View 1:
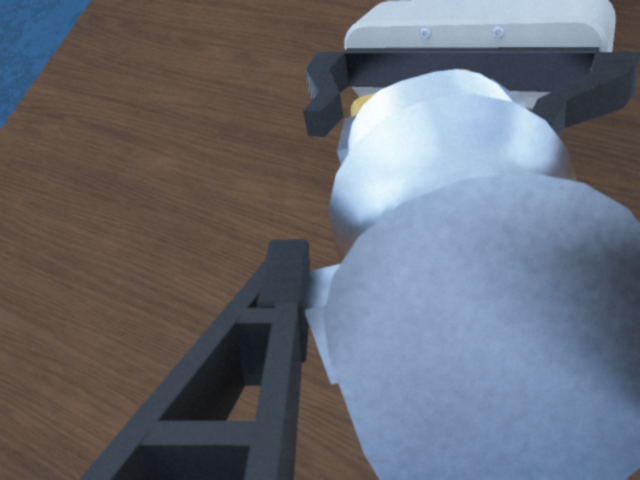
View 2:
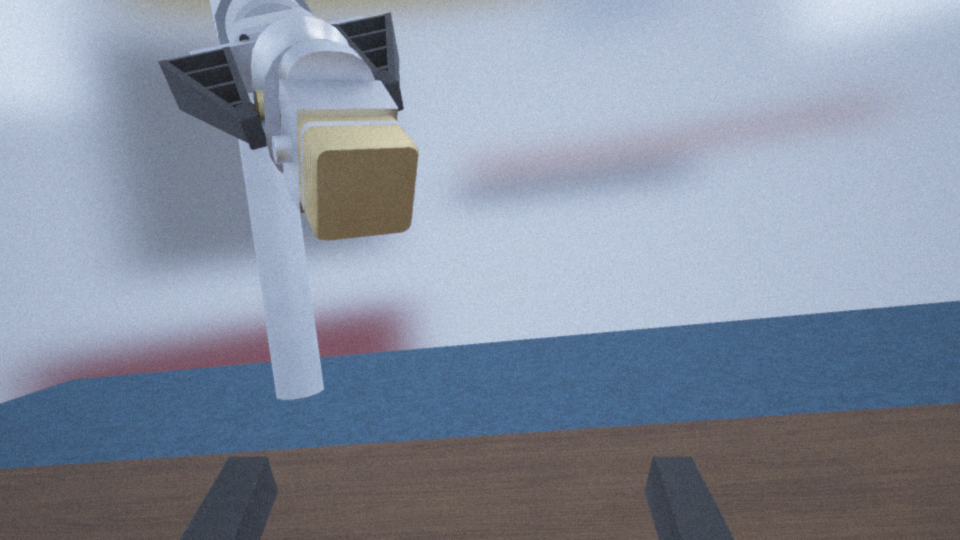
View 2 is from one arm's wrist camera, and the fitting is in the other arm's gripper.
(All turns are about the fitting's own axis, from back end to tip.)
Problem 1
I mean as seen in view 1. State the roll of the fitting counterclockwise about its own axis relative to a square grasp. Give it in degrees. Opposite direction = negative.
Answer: 14
